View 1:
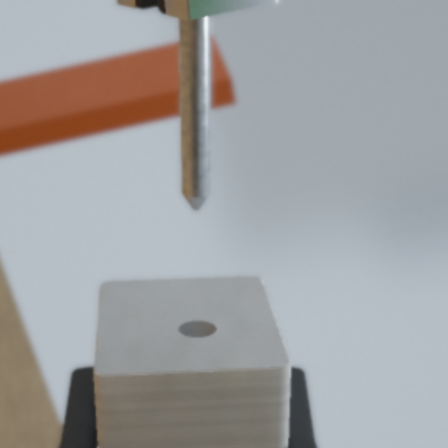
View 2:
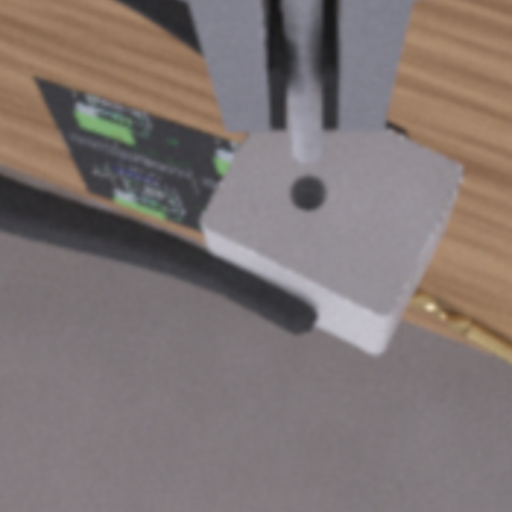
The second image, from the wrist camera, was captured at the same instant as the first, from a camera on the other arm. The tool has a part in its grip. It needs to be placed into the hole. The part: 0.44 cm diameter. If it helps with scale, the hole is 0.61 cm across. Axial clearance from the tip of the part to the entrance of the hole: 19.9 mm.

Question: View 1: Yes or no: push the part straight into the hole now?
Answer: Yes. It's lined up and straight, so slide it straight in.
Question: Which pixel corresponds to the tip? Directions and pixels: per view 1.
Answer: (196, 209)
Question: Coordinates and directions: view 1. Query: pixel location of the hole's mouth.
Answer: (197, 328)
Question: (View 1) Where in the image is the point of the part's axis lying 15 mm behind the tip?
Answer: (195, 110)
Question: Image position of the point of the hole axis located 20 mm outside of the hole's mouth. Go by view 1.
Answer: (196, 209)
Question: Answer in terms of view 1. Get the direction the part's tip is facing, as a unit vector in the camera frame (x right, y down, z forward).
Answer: [0.00, 0.92, 0.40]
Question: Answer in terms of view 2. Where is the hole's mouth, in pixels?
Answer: (308, 193)
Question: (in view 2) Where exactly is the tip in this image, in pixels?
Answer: (307, 154)
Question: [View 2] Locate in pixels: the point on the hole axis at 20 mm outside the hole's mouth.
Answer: (307, 154)
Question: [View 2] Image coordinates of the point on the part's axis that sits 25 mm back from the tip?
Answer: (305, 95)
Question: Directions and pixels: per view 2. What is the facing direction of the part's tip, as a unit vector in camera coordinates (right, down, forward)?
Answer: [0.00, 0.22, 0.98]
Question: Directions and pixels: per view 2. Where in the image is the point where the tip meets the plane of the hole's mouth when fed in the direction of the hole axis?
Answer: (308, 193)
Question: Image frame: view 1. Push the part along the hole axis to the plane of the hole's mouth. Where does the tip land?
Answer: (197, 328)
